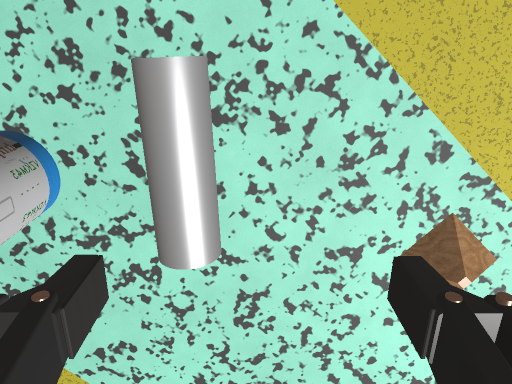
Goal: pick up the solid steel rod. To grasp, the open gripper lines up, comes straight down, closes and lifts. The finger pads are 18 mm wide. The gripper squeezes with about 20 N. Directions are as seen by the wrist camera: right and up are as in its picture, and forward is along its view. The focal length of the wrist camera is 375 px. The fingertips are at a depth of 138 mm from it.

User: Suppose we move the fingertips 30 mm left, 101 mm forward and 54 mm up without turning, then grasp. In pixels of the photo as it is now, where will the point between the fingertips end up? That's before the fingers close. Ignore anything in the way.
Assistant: (204, 156)

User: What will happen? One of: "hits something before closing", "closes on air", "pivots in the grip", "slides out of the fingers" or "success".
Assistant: success
